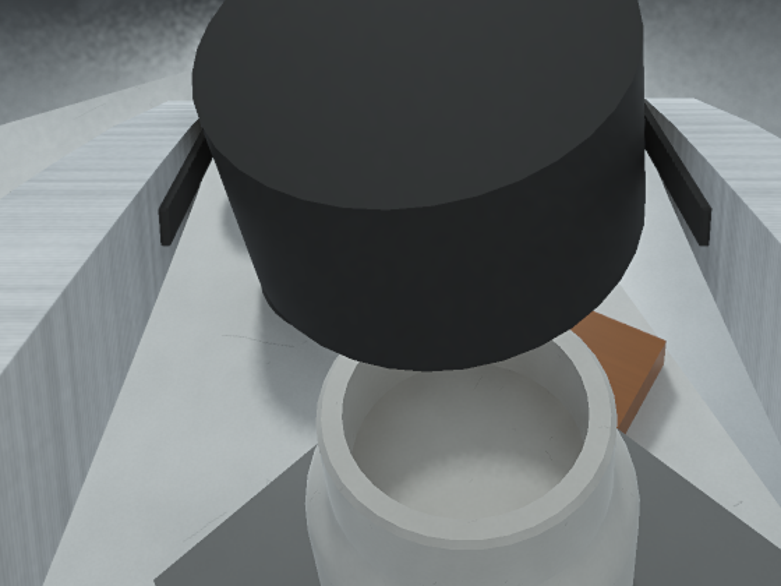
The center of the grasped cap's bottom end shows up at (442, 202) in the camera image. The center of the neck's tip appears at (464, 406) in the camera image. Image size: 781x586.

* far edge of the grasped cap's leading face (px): (432, 71)
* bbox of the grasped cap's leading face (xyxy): [250, 69, 645, 372]
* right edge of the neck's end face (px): (609, 398)
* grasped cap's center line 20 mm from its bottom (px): (423, 102)
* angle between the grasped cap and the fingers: 63.8°
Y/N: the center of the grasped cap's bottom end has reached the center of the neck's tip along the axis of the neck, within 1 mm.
no
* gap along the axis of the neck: 4.74 cm
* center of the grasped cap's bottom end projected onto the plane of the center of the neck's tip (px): (457, 403)
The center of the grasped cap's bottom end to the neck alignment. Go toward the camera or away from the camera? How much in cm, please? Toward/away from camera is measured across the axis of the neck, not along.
0.07 cm toward
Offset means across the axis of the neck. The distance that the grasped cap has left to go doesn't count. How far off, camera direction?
0.7 mm too far from the camera.
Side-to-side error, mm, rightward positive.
-1.0 mm
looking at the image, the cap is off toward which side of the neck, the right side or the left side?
the left side
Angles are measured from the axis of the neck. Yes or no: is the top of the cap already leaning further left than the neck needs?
yes
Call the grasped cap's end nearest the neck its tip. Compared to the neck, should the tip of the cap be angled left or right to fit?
Left.
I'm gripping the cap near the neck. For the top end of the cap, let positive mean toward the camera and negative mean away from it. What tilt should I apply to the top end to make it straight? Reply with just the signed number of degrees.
-3.4
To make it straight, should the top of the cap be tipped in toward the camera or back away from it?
It should be tipped 3.4 degrees back away from the camera.
